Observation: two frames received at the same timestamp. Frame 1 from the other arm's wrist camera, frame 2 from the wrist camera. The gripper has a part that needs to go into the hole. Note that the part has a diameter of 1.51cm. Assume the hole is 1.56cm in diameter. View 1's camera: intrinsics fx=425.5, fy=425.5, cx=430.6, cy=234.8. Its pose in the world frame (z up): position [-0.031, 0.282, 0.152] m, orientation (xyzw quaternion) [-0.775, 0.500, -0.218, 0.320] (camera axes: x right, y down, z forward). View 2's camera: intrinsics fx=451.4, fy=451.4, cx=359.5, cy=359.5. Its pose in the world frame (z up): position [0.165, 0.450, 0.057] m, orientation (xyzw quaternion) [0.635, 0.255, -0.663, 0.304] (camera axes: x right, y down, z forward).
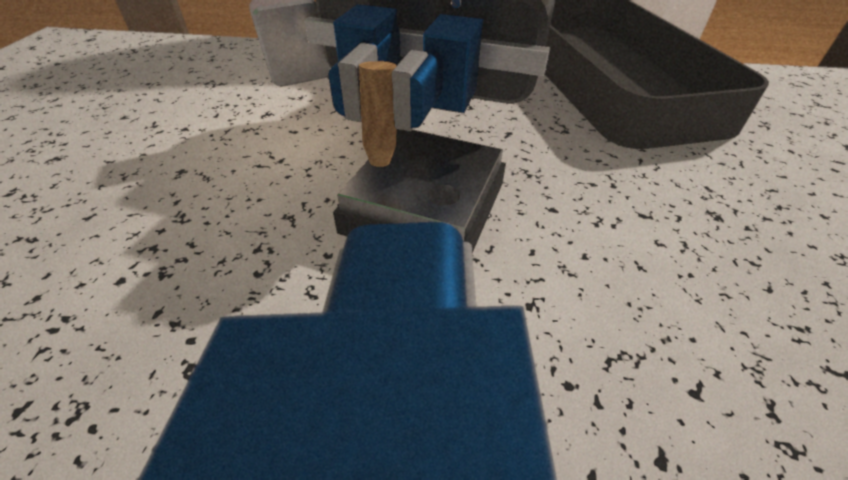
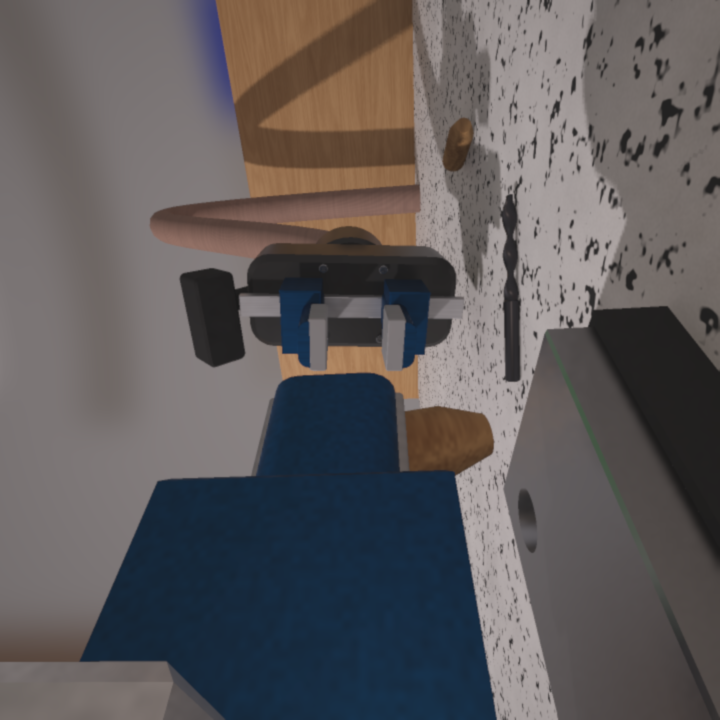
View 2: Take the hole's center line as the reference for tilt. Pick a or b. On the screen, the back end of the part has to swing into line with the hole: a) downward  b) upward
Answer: b

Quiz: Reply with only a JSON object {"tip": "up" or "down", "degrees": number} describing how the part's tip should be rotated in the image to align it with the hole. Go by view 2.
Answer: {"tip": "down", "degrees": 8}

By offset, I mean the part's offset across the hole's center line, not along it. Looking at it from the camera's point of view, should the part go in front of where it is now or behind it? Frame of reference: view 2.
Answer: behind

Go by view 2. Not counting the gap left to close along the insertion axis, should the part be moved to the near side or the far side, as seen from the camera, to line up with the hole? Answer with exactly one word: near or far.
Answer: far

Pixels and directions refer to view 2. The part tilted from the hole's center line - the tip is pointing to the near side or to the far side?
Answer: Far side

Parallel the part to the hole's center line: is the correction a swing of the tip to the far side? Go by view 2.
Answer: No

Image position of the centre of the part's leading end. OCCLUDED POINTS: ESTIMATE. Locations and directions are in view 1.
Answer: (379, 162)

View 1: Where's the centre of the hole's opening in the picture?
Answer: (443, 194)

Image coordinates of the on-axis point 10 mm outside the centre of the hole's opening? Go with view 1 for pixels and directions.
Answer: (444, 177)

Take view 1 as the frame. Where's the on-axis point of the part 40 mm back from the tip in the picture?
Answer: (378, 71)

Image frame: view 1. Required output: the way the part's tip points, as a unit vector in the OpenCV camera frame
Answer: [-0.05, 0.83, 0.55]

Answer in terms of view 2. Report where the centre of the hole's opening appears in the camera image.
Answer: (527, 519)

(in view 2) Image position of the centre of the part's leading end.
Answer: (485, 434)

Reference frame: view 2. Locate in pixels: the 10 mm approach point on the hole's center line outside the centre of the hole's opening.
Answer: (486, 520)

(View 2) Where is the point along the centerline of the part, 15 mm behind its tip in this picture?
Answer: (416, 446)

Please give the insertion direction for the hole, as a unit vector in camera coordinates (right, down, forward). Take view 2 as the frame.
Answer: [1.00, -0.05, -0.06]

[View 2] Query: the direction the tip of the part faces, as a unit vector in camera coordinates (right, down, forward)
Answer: [0.98, -0.15, 0.10]

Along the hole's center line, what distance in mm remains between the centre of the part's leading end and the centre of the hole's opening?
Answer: 12.9 mm

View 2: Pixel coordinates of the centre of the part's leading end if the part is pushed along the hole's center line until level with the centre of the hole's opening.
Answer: (547, 431)

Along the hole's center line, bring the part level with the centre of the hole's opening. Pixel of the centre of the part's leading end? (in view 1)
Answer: (381, 184)
